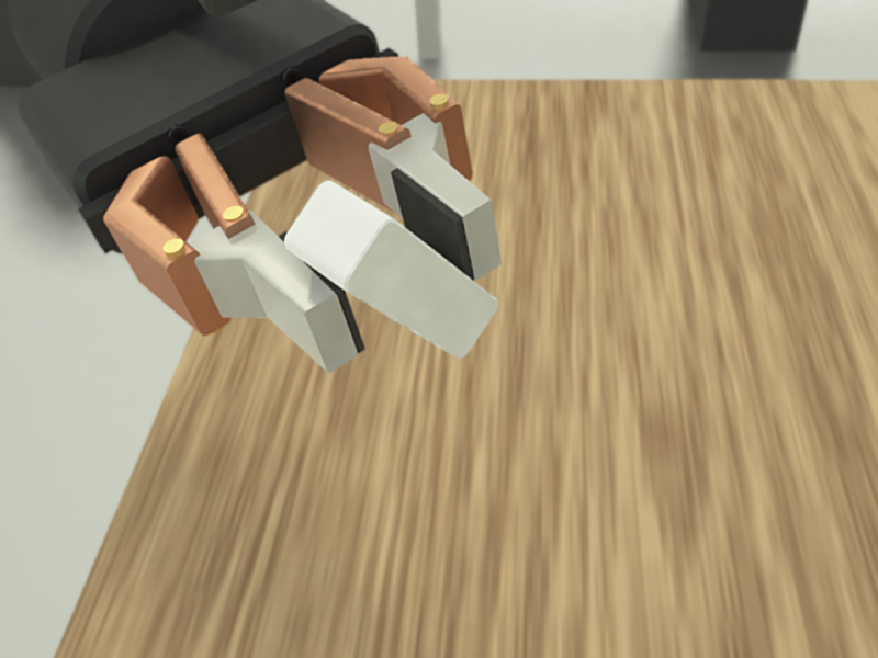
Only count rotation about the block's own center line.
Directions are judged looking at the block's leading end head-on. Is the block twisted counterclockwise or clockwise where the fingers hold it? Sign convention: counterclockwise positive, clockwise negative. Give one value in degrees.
28
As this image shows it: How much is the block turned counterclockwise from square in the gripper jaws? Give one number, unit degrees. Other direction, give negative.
28
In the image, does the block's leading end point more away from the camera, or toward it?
toward
